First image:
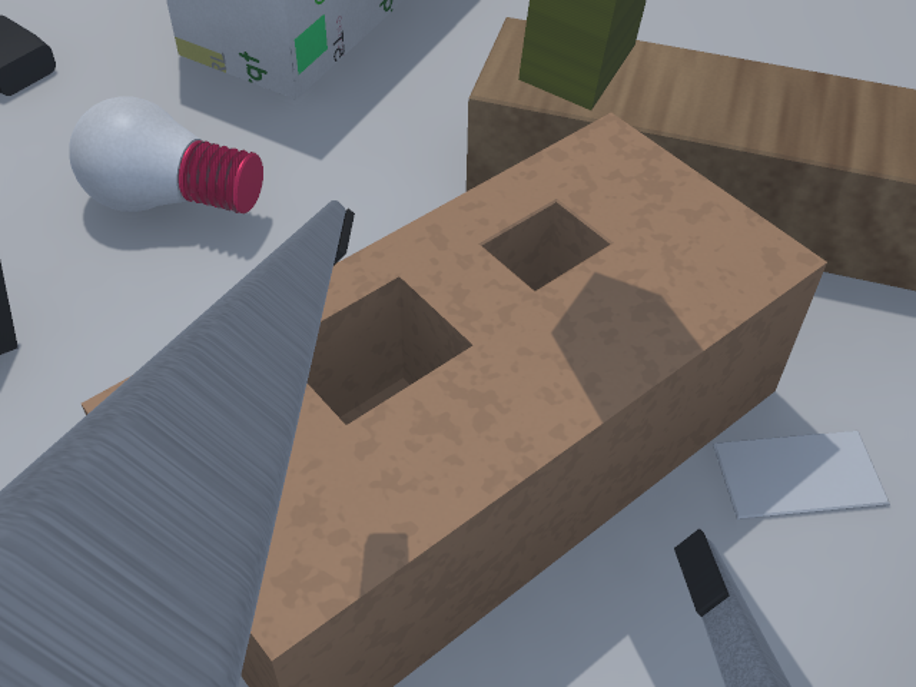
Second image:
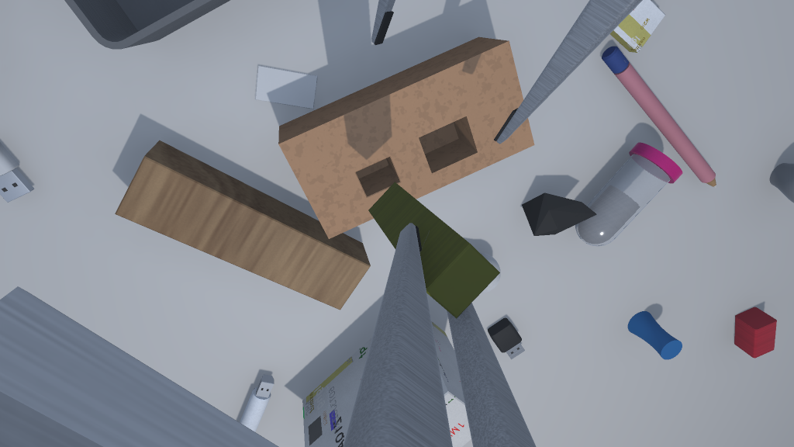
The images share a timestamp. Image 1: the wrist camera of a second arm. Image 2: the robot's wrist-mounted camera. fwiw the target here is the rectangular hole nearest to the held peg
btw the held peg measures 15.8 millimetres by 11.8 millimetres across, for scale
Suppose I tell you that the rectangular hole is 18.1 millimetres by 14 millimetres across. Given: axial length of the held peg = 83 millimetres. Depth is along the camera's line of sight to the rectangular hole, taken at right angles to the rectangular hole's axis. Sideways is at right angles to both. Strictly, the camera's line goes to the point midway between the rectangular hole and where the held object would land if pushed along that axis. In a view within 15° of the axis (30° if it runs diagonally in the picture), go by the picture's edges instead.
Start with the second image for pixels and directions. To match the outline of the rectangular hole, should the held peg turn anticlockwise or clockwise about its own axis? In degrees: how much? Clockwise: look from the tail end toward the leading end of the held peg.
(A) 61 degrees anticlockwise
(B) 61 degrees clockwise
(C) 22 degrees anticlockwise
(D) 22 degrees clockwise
D
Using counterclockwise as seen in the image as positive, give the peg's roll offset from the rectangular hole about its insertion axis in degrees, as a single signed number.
22
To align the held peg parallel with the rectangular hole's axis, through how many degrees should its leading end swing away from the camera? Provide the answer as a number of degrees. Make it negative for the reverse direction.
-7
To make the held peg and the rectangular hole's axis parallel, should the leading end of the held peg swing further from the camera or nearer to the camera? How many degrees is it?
7 degrees nearer
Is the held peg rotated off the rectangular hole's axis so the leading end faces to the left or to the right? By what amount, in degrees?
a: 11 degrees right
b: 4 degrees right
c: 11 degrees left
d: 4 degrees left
d
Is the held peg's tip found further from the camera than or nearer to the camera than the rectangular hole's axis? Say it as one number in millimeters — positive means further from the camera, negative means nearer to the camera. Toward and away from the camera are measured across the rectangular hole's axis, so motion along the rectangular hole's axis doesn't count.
-1
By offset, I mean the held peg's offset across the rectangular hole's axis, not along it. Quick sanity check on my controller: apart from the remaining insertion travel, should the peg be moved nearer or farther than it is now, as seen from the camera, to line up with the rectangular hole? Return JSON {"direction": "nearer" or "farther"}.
{"direction": "farther"}
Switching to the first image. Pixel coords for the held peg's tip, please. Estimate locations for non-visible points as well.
[577, 64]
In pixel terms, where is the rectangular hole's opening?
[546, 243]
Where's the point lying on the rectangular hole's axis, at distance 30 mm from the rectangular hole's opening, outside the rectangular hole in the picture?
[561, 104]
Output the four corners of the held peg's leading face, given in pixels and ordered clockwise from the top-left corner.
[565, 22], [629, 48], [588, 109], [522, 81]
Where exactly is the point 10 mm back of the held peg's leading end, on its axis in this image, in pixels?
[587, 11]
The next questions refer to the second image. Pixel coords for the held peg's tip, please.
[391, 205]
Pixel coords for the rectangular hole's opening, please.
[378, 177]
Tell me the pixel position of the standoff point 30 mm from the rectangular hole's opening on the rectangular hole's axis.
[391, 199]
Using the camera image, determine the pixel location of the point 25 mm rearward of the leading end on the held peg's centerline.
[406, 221]
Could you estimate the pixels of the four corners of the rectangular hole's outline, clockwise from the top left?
[355, 172], [390, 156], [400, 181], [367, 197]
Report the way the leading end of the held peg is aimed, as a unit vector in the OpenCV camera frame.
[-0.22, -0.27, 0.94]
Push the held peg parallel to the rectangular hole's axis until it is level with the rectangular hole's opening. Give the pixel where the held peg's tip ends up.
[375, 176]
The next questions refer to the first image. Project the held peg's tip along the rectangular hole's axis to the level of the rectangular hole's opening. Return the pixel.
[555, 243]
